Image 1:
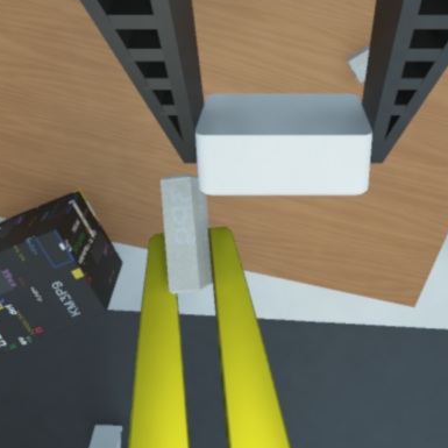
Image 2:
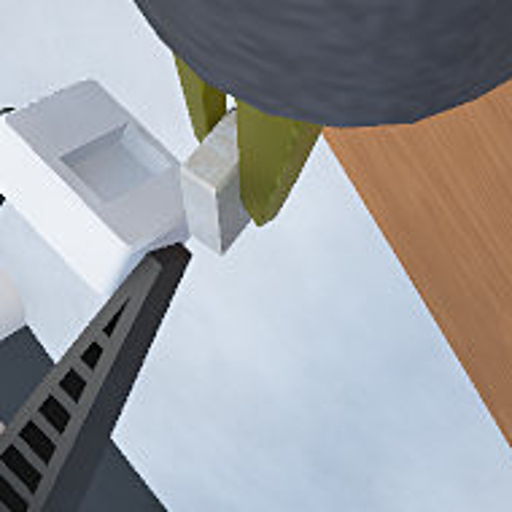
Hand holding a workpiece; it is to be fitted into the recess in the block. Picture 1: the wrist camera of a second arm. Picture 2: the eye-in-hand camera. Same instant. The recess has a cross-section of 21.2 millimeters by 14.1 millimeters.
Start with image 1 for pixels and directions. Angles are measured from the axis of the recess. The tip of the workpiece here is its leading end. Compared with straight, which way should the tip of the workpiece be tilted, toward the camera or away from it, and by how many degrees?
Toward the camera, 32°
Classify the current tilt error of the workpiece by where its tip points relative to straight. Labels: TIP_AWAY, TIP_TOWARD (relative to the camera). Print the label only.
TIP_AWAY
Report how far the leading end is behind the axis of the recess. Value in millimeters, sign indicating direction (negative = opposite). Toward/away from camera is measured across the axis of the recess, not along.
7.9
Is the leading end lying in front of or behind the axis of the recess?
Behind
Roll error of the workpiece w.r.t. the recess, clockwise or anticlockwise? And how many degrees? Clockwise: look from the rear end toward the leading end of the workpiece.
6 degrees anticlockwise
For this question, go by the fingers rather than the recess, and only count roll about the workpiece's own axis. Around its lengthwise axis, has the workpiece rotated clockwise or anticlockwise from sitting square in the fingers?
Anticlockwise
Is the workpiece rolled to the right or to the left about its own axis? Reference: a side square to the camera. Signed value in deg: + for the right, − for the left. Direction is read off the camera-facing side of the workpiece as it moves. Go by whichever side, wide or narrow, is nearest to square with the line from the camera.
-17
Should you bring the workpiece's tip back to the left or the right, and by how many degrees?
The right, 3°
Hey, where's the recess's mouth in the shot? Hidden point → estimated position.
(274, 168)
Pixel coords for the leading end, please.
(183, 177)
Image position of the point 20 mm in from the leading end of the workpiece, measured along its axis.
(189, 249)
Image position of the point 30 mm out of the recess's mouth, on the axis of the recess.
(274, 261)
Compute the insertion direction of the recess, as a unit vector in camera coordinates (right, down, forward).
[0.00, -0.91, -0.42]
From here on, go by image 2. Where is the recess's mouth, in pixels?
(116, 161)
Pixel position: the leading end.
(229, 218)
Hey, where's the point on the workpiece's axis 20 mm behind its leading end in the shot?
(226, 175)
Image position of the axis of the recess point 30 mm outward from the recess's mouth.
(169, 54)
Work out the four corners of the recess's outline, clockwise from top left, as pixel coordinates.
(58, 157), (127, 122), (172, 165), (105, 204)
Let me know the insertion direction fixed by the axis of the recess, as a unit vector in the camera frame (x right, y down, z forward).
[-0.48, 0.60, 0.64]
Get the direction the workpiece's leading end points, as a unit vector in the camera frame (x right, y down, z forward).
[-0.07, 0.36, 0.93]
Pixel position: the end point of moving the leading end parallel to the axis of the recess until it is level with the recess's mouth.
(218, 234)
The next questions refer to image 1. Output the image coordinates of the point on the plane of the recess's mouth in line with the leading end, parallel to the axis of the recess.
(182, 159)
